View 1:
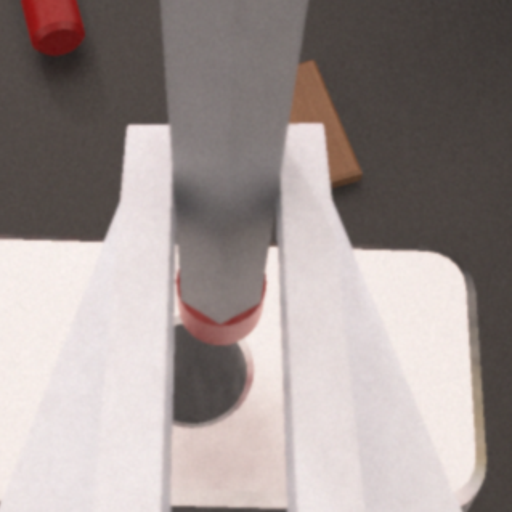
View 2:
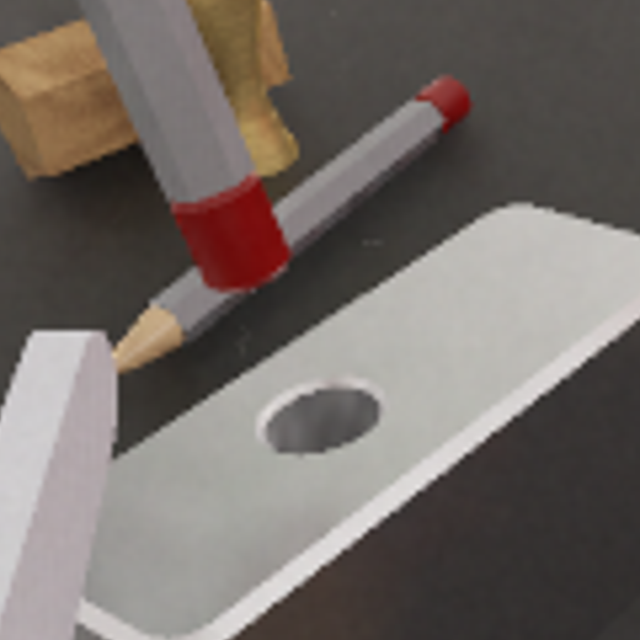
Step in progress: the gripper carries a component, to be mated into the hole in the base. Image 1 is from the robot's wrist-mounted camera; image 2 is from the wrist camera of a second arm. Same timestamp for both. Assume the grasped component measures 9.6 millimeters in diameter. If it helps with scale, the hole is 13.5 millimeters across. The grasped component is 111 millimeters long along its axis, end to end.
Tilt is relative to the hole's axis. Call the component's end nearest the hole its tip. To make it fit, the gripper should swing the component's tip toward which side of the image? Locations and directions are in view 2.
Left
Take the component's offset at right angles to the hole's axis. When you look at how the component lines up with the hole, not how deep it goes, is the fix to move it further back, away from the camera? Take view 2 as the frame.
Yes
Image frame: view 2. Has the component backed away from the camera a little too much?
No
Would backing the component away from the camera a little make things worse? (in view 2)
No
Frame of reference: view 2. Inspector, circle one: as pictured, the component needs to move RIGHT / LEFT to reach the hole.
Right
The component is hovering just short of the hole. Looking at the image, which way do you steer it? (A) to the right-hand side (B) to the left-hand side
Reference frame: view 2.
A
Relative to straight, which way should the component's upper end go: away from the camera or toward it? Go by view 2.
Its upper end should go toward the camera.
